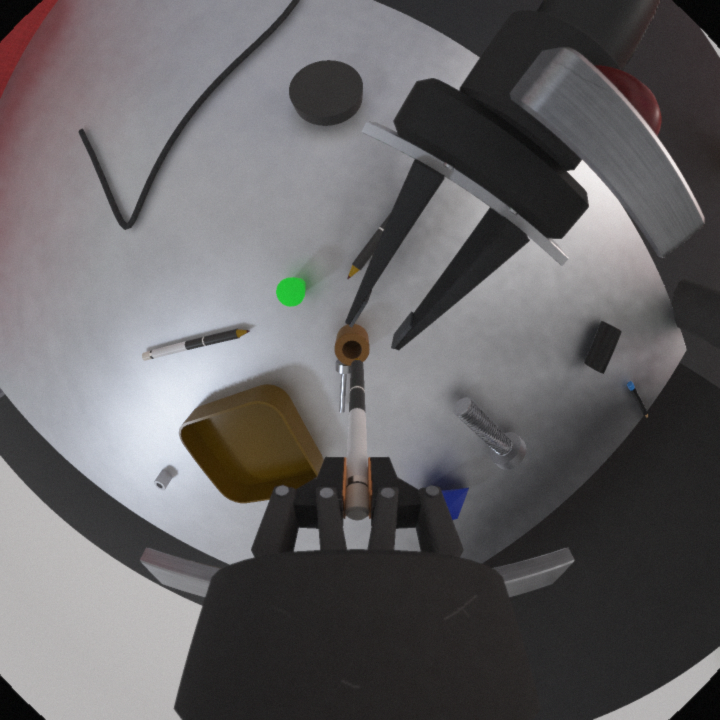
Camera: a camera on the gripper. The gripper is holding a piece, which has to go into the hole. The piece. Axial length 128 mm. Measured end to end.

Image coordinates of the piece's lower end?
(357, 358)

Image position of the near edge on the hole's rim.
(352, 340)

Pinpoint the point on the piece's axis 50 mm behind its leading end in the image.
(357, 396)

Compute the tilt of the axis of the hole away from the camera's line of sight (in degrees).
21 degrees

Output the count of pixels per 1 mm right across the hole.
1.3

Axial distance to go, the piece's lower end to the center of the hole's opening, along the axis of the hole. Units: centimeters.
1.56 cm

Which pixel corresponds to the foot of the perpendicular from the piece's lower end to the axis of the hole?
(351, 357)

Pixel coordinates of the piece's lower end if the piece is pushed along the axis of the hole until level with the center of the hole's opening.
(357, 350)

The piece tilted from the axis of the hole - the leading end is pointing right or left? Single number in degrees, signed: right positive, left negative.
0

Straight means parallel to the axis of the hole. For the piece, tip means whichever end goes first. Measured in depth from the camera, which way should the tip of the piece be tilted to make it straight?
Away from the camera

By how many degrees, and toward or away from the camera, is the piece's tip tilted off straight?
2 degrees, toward the camera.
